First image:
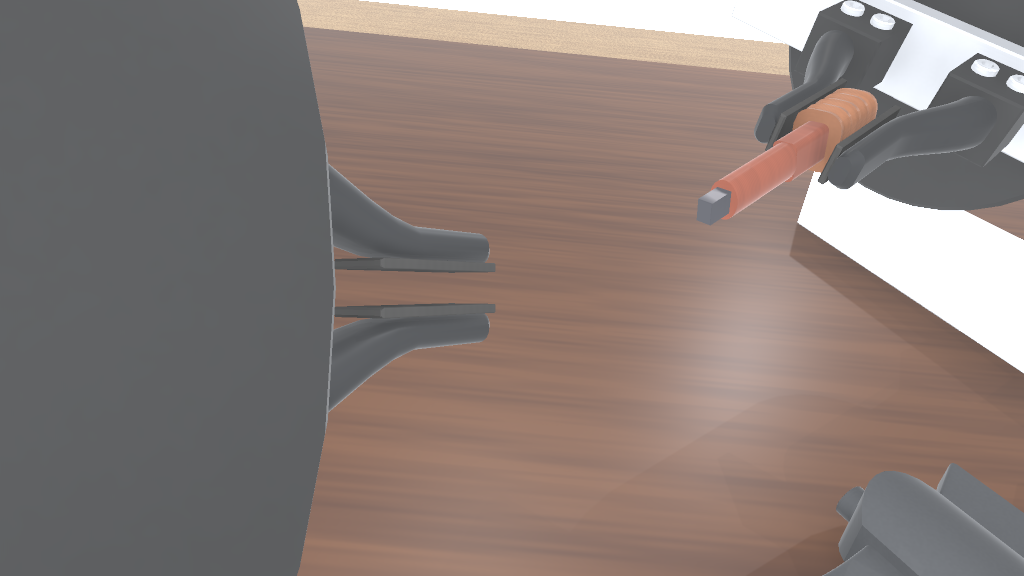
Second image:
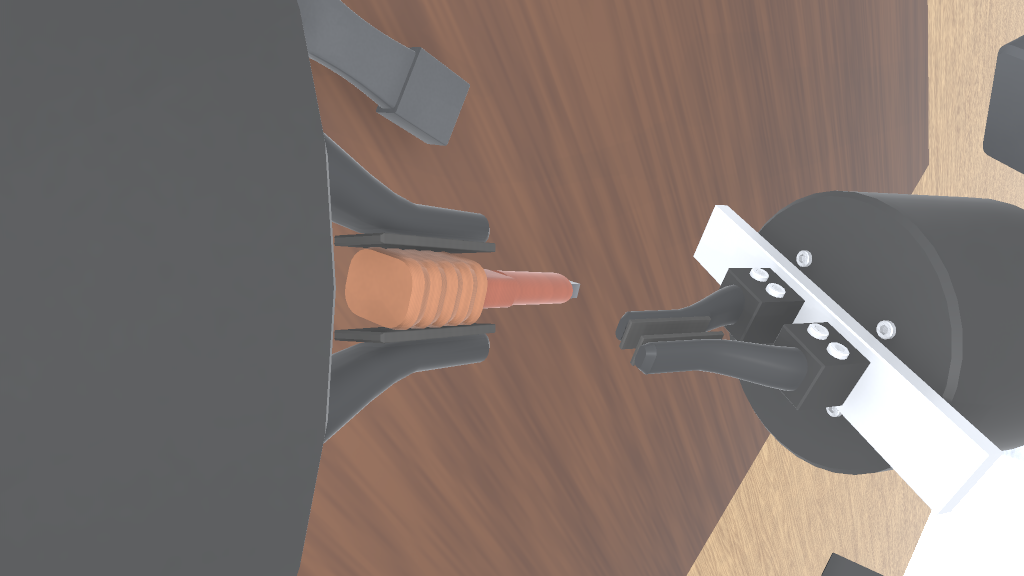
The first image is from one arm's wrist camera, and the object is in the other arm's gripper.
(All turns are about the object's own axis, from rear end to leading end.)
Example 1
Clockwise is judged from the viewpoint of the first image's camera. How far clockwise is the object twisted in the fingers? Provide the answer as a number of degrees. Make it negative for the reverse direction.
-16
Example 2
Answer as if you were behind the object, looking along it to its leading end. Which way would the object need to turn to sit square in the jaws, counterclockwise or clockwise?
Counterclockwise
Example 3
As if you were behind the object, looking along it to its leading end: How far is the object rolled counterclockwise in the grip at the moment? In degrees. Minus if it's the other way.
-16
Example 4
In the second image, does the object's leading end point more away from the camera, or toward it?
Away
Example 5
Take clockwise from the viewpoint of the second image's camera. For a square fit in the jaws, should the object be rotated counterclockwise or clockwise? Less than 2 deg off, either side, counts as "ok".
Counterclockwise
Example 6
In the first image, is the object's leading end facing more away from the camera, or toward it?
Toward
